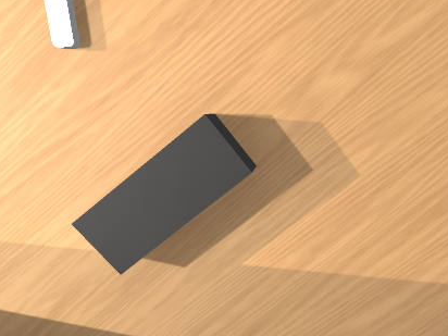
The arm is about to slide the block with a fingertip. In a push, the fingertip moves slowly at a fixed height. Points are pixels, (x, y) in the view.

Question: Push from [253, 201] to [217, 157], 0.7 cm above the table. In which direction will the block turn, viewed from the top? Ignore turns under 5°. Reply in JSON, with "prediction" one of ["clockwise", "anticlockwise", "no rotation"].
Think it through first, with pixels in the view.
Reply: In the view, it goes mostly up.
The center of mass is at [168, 193]. Projected to the push's height, it's at [172, 190].
The push's line passes right of the center of mass.
Pushing up, right of the center of mass, turns it counterclockwise.
Answer: {"prediction": "anticlockwise"}
